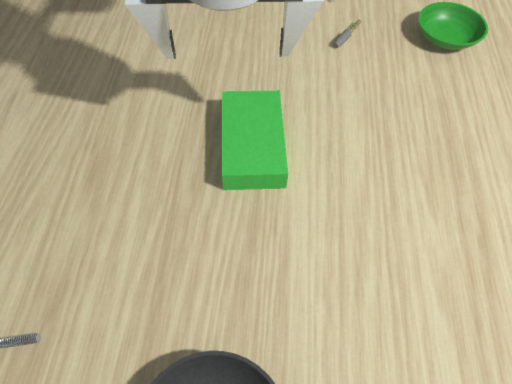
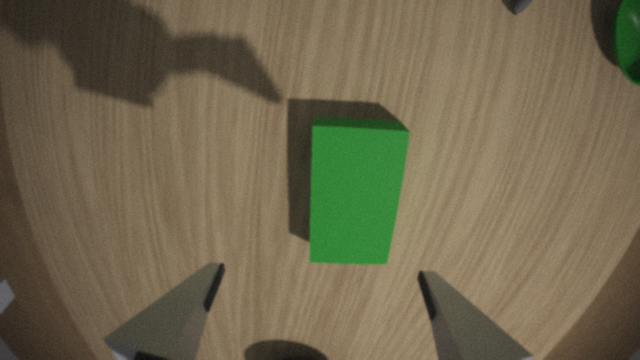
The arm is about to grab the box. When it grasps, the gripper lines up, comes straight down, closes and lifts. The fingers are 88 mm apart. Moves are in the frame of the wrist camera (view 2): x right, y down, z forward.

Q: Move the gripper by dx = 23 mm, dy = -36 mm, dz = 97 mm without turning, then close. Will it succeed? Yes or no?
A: Yes

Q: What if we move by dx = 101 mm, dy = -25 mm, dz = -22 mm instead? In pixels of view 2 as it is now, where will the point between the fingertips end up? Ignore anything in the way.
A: (548, 215)

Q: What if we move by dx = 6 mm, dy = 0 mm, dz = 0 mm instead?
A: (334, 272)

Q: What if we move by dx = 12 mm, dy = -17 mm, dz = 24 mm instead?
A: (345, 227)

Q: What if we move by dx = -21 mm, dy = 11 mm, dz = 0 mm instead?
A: (275, 295)

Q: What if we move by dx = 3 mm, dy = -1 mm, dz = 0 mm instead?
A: (327, 272)

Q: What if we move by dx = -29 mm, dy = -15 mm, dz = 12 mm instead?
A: (260, 234)

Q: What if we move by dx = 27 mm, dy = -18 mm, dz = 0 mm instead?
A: (382, 232)

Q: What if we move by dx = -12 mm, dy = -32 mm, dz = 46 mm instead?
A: (300, 195)
